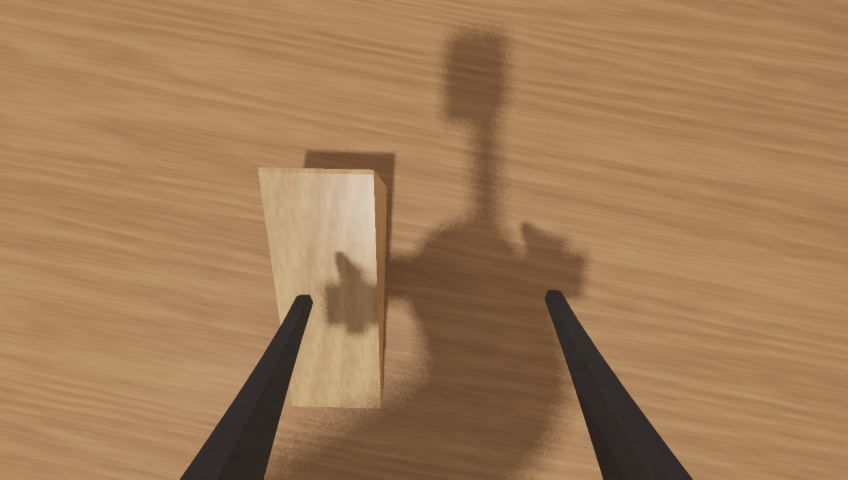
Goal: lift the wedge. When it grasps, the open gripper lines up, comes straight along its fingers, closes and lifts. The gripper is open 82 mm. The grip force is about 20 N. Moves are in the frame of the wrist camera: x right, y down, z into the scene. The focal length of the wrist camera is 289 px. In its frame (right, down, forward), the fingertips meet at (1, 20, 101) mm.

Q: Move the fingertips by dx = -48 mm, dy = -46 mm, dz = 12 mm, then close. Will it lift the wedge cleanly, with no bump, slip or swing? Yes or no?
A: No

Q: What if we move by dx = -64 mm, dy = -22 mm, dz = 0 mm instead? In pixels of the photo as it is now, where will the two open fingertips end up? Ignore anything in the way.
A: (129, 236) and (362, 232)

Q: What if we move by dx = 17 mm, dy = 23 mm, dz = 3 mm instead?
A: (361, 358) and (588, 355)
